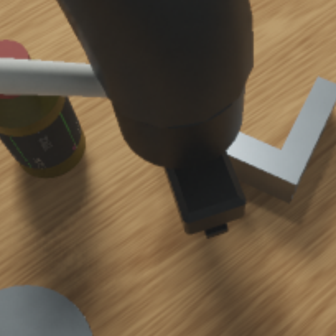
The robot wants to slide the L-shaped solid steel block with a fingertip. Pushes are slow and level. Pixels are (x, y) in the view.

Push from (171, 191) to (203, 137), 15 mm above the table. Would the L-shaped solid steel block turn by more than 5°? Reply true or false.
true
